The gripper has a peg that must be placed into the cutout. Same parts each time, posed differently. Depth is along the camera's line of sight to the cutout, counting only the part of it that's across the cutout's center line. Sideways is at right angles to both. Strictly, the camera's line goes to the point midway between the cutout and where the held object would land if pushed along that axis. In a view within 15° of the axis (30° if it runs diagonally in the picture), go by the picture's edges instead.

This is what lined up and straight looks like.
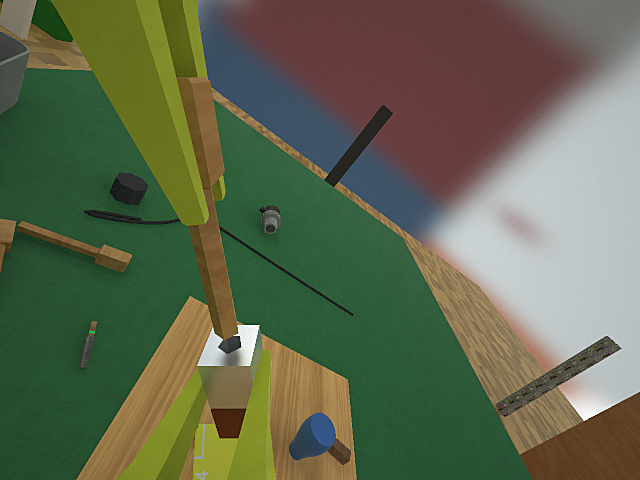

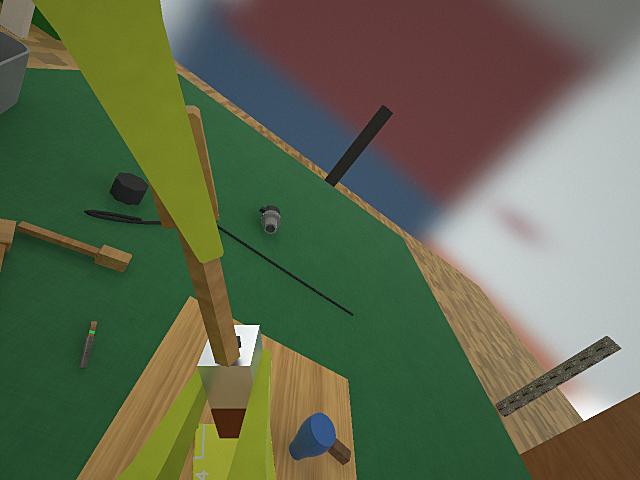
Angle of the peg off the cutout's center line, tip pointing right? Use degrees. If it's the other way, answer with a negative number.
1
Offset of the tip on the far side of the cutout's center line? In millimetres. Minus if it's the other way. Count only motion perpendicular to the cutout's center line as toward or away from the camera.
-7
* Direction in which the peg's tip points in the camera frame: [0.00, 0.85, 0.53]

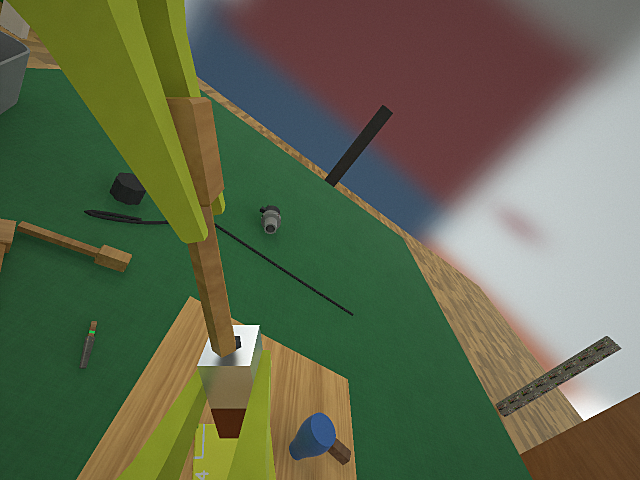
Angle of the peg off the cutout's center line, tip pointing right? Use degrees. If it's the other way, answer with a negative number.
-1
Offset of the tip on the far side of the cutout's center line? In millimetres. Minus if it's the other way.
-4
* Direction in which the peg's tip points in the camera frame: [0.00, 0.89, 0.46]

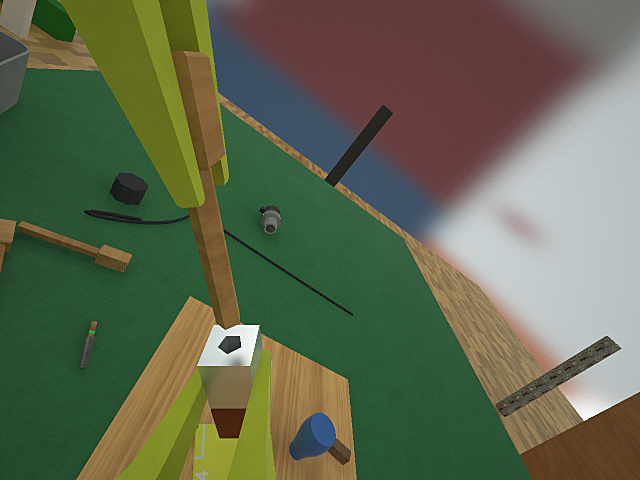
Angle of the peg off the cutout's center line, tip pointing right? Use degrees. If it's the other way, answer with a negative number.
1
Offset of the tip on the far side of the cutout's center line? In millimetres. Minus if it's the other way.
-1
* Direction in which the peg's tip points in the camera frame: [0.01, 0.87, 0.49]

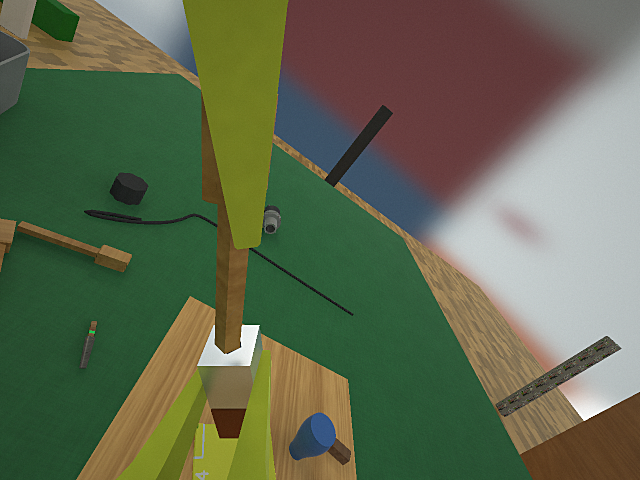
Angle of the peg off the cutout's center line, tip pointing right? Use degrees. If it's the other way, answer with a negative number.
-9
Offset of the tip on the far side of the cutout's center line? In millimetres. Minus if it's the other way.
-6
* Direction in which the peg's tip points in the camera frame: [-0.20, 0.83, 0.53]

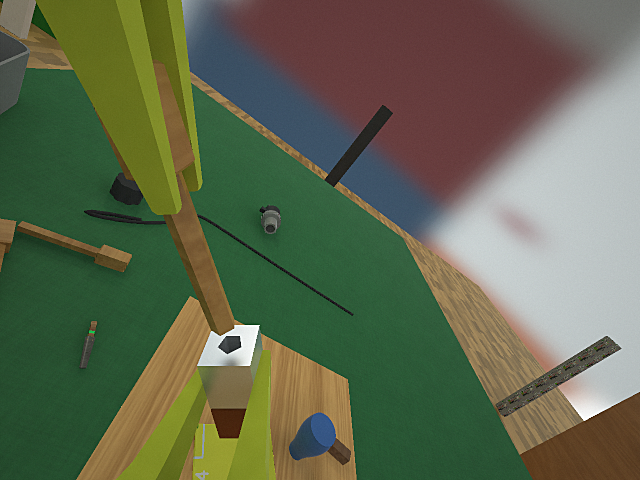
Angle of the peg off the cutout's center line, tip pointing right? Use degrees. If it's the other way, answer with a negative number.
6
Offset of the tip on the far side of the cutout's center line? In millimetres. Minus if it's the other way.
-1
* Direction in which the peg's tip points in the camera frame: [0.12, 0.87, 0.49]

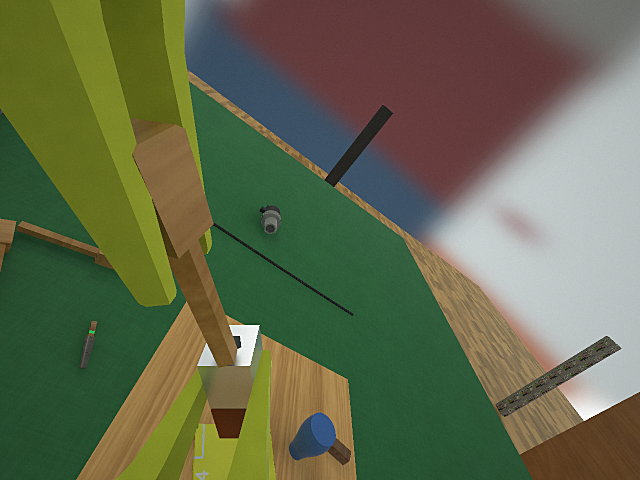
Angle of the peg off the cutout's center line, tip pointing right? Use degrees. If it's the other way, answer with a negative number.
5
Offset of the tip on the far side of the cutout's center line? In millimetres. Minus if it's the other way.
-6
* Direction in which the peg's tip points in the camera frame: [0.00, 0.75, 0.66]
